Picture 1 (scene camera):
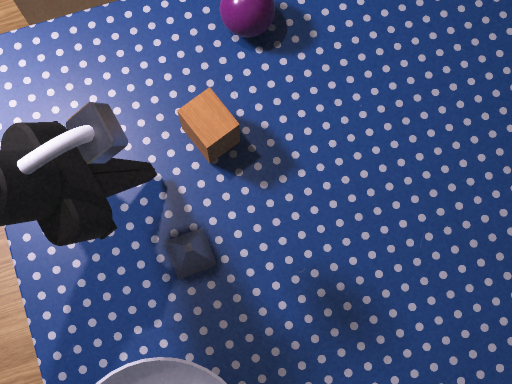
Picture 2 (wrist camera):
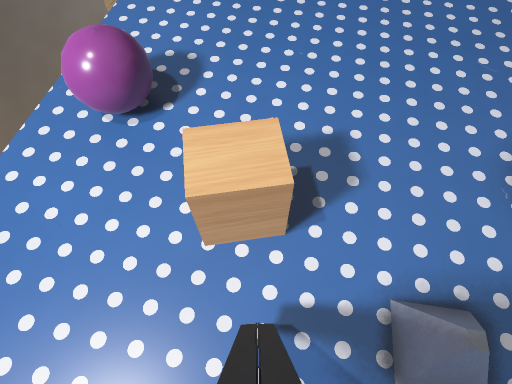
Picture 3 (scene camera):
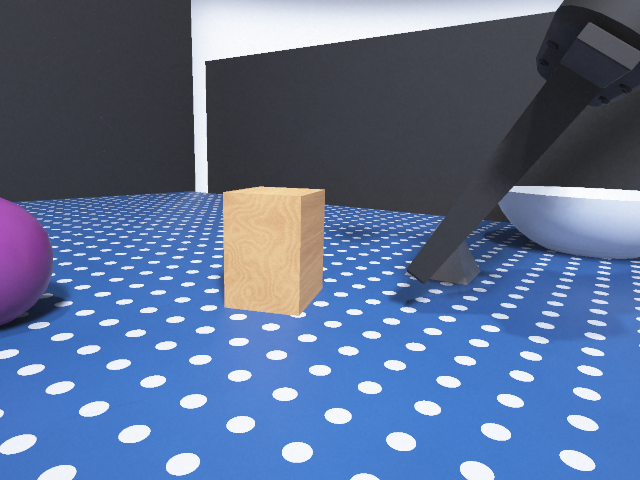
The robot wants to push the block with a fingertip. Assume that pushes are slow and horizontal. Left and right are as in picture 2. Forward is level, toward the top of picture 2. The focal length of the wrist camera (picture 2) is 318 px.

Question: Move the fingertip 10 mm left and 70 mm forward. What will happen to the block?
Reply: It slides along with almost no turn.

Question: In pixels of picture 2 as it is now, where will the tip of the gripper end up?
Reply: (241, 205)

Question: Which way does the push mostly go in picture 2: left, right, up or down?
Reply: up

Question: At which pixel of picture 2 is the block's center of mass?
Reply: (238, 186)
